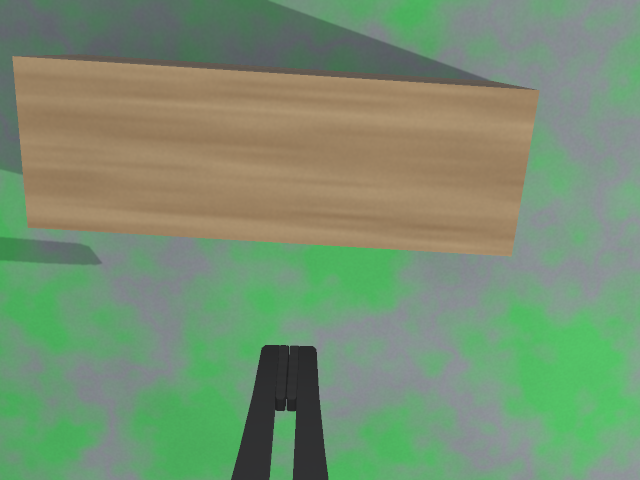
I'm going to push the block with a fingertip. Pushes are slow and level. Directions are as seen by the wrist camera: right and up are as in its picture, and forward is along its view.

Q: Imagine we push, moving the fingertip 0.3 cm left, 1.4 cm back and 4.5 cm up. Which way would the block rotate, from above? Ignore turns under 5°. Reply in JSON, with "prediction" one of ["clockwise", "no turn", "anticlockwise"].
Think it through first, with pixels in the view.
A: The push goes from (289, 351) to (272, 140).
In the view, it goes mostly up.
The center of mass is at (279, 148). Projected to the push's height, it's at (276, 156).
The push's line passes through the center of mass.
Pushing up, through the center of mass, slides it with almost no turn.
Answer: {"prediction": "no turn"}
